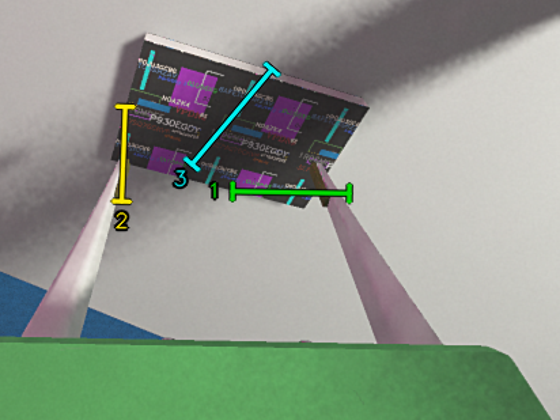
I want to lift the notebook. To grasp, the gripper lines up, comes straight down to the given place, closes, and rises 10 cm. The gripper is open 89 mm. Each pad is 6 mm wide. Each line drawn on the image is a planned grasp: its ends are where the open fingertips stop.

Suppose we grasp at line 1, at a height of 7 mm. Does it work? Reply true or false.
false
